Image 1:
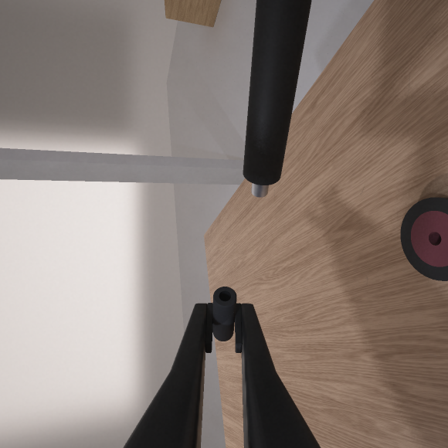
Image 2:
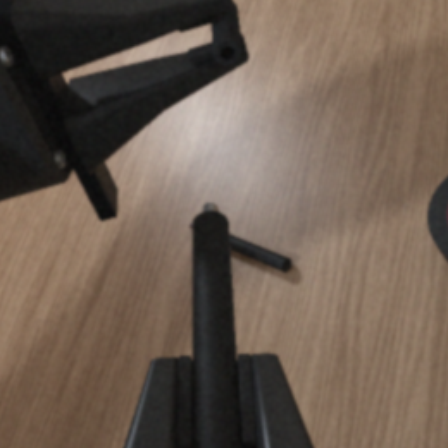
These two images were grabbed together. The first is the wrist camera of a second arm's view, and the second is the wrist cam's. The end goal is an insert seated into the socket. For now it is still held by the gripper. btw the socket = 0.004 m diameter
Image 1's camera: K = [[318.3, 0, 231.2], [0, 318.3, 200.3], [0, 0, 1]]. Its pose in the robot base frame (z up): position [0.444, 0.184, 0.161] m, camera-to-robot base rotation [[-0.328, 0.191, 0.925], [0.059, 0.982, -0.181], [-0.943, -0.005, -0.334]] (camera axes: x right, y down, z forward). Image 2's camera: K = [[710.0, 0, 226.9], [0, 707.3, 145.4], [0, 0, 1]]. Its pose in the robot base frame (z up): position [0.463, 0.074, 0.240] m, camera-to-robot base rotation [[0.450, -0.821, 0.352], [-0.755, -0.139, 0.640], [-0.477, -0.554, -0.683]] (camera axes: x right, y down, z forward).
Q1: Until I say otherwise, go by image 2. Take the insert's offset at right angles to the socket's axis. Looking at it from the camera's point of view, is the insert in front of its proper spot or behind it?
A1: behind
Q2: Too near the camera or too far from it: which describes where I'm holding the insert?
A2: Too far from it.
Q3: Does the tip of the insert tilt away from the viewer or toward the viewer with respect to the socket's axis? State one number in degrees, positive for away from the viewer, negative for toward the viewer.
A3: 0
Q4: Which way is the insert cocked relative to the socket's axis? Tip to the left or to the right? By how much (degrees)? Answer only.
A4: 0°
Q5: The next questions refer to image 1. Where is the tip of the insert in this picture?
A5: (259, 192)
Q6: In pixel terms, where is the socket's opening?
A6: (225, 296)
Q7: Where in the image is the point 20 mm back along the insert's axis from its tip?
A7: (271, 100)
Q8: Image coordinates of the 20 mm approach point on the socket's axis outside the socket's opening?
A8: (226, 257)
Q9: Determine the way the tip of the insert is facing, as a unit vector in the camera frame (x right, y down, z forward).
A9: [-0.04, 0.76, 0.65]
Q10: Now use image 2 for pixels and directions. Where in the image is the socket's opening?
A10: (227, 53)
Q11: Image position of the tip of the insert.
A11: (210, 208)
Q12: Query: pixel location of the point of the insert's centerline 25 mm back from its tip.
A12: (212, 301)
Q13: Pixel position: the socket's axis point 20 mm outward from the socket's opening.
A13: (231, 95)
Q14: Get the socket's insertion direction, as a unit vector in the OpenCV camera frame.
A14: [-0.04, -0.61, 0.79]
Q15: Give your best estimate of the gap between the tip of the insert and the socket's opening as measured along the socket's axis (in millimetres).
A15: 51.0
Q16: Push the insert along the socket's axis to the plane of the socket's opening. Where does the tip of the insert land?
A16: (205, 78)
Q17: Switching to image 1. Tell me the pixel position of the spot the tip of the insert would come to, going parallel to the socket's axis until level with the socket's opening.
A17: (243, 317)
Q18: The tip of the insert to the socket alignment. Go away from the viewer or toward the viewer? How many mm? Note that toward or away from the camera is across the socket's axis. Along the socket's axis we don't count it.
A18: 7.1 mm away
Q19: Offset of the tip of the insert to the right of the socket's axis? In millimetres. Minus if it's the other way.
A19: 6.6
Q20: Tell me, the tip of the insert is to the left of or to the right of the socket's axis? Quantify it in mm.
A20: 6.6 mm right
